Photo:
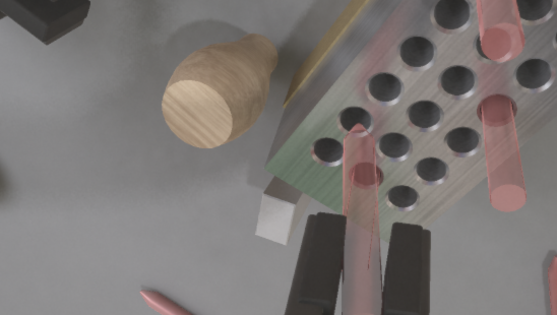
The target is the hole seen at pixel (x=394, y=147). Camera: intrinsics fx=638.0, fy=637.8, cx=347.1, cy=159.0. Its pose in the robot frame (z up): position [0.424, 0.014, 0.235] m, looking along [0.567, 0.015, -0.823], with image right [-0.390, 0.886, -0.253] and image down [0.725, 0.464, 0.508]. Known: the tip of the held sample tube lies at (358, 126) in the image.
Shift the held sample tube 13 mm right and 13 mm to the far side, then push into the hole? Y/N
No. Swing the held sample tube's rear end 7 deg left, pivoting on its tip. Then make that move, and push it straight in.
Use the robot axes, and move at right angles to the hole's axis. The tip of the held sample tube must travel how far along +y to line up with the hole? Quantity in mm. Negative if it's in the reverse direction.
+16
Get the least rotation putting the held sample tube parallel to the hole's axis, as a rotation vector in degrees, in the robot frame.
[6, 2, -1]
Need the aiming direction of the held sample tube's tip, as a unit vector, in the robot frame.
[0.00, -0.27, -0.96]
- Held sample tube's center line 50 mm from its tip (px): (361, 233)
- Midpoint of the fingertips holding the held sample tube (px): (366, 245)
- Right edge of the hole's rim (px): (409, 149)
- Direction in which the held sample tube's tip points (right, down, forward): [0.00, -0.61, 0.79]
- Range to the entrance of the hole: 22.4 cm
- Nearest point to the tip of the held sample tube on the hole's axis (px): (392, 162)
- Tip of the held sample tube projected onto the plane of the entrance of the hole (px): (361, 112)
